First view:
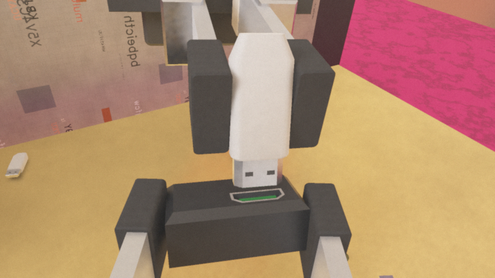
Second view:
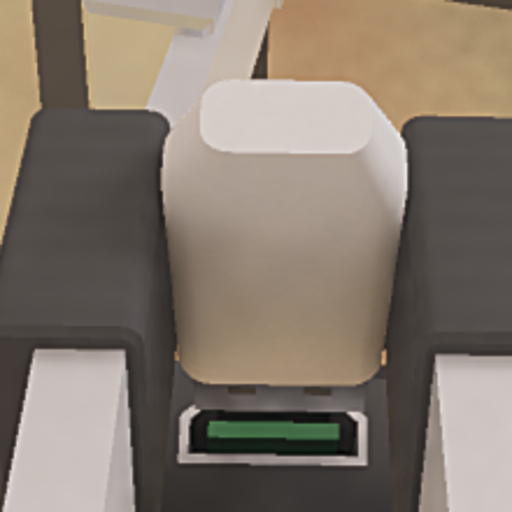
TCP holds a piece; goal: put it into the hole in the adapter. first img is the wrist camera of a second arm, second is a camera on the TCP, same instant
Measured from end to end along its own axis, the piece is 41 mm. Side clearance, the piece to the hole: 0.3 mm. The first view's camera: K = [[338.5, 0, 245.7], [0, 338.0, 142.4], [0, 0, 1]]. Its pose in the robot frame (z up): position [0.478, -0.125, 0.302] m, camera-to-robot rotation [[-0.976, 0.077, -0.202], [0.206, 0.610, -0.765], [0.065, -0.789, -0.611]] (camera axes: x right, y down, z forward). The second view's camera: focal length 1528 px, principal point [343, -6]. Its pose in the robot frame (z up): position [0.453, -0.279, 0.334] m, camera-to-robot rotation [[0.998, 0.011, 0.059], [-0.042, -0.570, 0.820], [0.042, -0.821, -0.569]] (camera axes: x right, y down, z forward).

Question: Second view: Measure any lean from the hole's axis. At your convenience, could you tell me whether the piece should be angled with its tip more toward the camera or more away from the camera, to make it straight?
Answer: Away
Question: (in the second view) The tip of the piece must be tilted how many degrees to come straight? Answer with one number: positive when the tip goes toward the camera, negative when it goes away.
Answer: -2°
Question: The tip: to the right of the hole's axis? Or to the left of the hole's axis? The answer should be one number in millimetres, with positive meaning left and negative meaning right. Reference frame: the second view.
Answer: 0
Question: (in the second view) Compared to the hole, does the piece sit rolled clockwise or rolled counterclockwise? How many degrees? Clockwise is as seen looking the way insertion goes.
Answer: 0°
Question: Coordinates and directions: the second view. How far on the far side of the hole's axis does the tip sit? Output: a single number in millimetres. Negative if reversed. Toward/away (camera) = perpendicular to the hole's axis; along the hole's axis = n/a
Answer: 2
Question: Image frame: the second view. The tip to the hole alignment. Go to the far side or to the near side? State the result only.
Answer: Near side
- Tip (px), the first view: [257, 183]
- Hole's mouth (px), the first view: [257, 195]
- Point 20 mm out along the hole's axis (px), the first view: [258, 131]
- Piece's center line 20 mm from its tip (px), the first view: [259, 116]
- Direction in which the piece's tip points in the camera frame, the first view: [-0.01, 0.93, 0.36]
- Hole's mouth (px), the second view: [273, 426]
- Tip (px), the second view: [280, 386]
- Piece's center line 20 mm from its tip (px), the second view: [282, 274]
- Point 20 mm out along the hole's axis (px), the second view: [278, 331]
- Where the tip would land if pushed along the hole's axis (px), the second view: [278, 408]
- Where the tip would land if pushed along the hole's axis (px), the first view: [257, 198]
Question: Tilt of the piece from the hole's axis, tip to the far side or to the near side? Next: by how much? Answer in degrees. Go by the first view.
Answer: 2° to the far side
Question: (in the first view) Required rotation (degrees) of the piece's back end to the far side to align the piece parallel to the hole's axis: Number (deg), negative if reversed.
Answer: 2
